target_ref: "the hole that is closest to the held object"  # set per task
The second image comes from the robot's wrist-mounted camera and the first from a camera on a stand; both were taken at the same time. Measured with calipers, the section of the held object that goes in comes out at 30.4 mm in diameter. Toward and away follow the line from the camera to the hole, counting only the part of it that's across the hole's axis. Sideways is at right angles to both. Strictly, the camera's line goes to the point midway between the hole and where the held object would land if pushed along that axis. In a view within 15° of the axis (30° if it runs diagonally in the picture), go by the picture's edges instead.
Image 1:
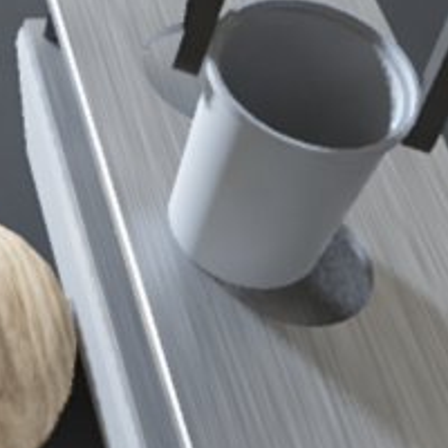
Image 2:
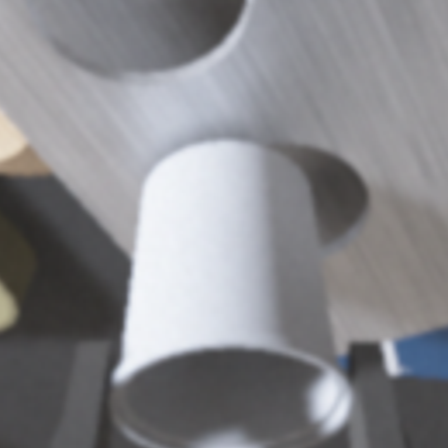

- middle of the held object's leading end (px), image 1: (245, 225)
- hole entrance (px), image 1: (289, 258)
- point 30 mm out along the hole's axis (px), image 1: (340, 149)
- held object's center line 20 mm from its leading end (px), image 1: (276, 157)
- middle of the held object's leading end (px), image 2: (227, 201)
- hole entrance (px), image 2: (280, 210)
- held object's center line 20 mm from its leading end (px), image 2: (229, 290)
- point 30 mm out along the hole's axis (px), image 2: (287, 341)
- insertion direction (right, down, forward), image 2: [-0.01, -0.81, 0.58]
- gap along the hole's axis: 1.0 mm
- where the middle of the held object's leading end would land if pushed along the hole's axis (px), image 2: (227, 197)
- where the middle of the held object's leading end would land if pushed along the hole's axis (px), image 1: (244, 228)
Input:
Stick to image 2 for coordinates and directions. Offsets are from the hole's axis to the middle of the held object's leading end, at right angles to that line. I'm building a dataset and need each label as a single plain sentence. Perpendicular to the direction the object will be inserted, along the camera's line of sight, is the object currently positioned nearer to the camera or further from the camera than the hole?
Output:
It is positioned nearer to the camera.
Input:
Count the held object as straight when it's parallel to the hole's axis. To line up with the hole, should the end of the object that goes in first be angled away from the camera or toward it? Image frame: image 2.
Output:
away
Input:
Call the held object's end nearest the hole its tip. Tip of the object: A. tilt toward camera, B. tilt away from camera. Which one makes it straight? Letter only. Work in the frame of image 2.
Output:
B
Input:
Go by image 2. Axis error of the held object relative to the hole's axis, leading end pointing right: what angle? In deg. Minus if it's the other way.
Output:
0
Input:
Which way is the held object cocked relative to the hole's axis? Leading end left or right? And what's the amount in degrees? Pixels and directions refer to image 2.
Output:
0°
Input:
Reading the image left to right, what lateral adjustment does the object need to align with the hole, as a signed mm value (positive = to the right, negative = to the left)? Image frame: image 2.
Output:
+9.7 mm
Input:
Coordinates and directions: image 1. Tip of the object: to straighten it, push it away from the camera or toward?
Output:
Toward
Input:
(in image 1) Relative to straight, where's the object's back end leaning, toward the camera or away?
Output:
It's leaning toward the camera.
